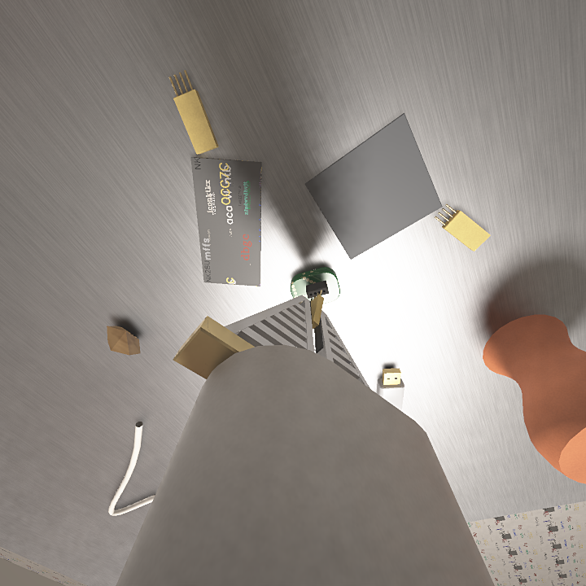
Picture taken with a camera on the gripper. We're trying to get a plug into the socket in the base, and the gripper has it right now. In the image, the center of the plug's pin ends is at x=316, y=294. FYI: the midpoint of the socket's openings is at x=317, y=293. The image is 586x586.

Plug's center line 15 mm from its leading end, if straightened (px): x=317, y=308
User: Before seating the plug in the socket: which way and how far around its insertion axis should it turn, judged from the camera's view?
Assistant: clockwise 32°
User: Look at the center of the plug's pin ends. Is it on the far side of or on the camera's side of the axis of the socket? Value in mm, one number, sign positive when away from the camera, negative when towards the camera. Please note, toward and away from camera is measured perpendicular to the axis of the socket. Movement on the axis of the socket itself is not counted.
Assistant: 0
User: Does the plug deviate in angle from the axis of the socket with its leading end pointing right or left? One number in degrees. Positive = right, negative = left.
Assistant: 10
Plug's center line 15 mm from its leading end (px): x=312, y=309
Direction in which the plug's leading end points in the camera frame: [0.20, -0.50, 0.84]
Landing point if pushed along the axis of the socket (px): x=316, y=293
